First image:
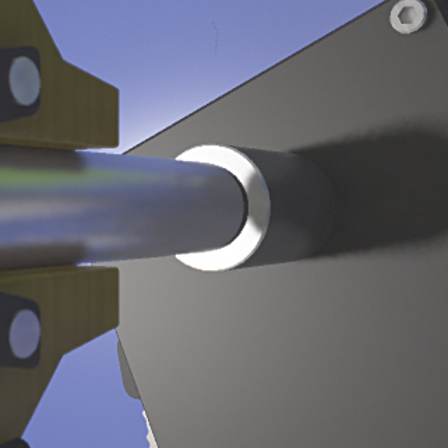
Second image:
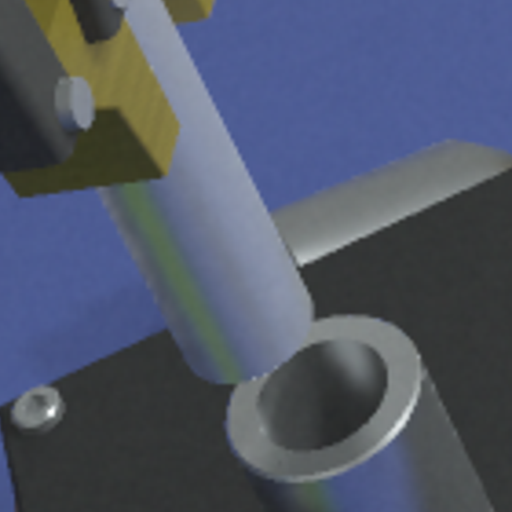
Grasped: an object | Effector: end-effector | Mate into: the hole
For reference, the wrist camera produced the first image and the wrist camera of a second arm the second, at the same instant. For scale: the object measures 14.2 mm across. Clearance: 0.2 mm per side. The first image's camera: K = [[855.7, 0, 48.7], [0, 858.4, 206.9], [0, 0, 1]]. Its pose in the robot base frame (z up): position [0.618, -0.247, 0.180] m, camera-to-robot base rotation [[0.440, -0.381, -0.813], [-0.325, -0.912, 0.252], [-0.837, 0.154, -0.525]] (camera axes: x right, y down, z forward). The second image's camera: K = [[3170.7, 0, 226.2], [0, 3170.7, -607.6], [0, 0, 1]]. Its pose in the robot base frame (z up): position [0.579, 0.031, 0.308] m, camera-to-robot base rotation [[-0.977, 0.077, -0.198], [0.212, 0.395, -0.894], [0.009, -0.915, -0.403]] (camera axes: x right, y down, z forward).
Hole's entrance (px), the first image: (208, 207)
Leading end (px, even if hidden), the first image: (204, 207)
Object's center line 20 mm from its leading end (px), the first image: (136, 207)
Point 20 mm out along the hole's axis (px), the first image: (146, 207)
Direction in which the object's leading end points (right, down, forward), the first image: [0.61, 0.00, 0.79]
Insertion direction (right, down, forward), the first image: [0.61, 0.00, 0.79]
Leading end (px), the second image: (251, 335)
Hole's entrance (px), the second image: (321, 394)
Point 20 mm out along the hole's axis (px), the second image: (253, 258)
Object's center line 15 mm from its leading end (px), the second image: (198, 232)
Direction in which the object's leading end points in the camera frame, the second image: [0.36, 0.82, 0.45]
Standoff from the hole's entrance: 9.6 mm
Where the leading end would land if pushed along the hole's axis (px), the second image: (284, 398)
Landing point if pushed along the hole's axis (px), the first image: (231, 207)
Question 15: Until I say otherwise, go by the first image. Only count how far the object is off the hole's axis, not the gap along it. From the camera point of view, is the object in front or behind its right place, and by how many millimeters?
In front, 4.2 mm
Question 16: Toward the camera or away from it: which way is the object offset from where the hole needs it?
Toward
